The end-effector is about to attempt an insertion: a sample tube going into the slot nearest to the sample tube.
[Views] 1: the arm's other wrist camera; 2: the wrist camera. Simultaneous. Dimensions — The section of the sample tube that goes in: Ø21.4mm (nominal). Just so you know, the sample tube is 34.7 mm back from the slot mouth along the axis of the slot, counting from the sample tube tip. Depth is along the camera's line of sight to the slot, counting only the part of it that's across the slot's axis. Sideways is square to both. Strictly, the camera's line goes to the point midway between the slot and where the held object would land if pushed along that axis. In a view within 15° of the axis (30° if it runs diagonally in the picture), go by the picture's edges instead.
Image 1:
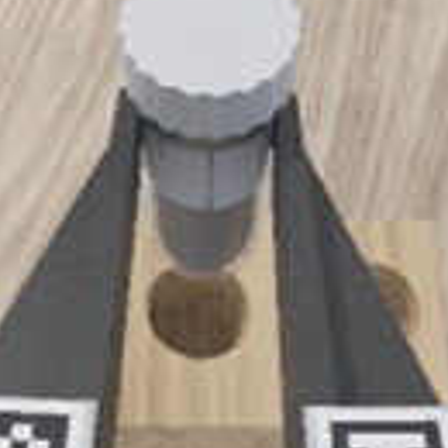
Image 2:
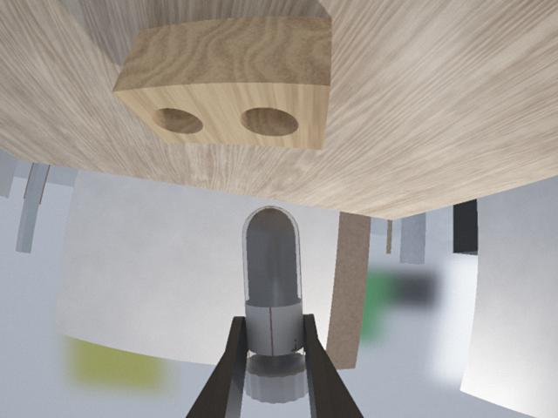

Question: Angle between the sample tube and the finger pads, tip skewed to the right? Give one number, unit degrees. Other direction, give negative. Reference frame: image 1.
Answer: 0

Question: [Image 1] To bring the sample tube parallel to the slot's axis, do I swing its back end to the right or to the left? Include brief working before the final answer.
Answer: Tip at (204, 249)
50 mm back along its center line: (207, 106)
If it were straight, that would be at (254, 133)
The difference has a component of 53.7 px to the left
At about 6.17 px/mm, that's 53.7 / 6.17 = 8.7 mm
Its back end leans asin(8.7 / 50) = 10° that way, so its tip points to the right
So: right

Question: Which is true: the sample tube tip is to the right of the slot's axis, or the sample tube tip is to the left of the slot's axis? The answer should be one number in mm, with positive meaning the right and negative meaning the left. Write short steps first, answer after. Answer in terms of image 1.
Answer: Tip at (204, 249), slot at (198, 308)
Gap along the axis ≈ 34.7 mm
Pushed straight in, it lands at (179, 306)
Its miss has a component of 18.4 px to the left
Scale that way ≈ 4.38 px/mm
Offset = 18.4 / 4.38 = 4.2 mm
So: -4.2
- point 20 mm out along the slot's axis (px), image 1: (213, 278)
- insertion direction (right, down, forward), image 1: [-0.19, 0.46, 0.87]
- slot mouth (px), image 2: (268, 123)
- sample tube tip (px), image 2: (269, 206)
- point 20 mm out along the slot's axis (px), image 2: (262, 168)
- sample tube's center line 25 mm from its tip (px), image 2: (272, 273)
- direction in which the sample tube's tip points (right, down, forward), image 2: [-0.04, -0.99, 0.12]
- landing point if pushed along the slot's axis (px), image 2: (279, 124)
